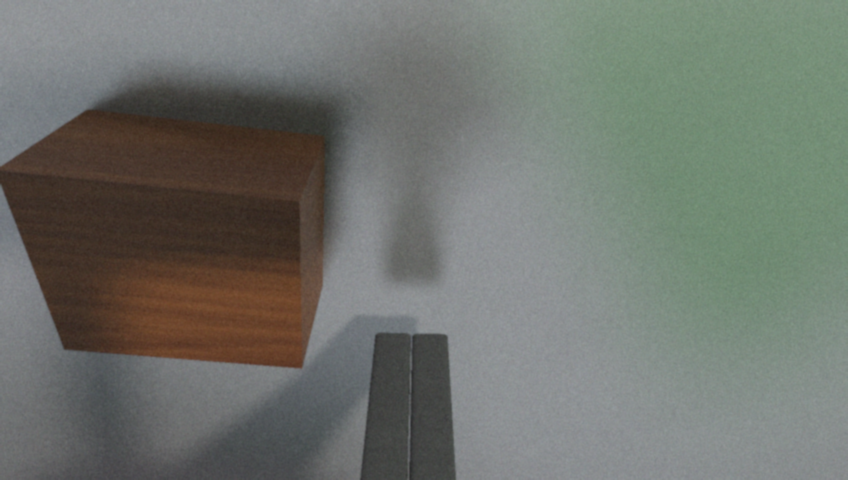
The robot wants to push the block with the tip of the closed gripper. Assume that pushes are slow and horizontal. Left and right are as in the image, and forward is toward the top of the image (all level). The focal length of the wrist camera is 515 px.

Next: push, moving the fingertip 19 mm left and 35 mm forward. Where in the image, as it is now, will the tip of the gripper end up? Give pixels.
[300, 212]

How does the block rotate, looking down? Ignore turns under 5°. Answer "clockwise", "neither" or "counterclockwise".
counterclockwise
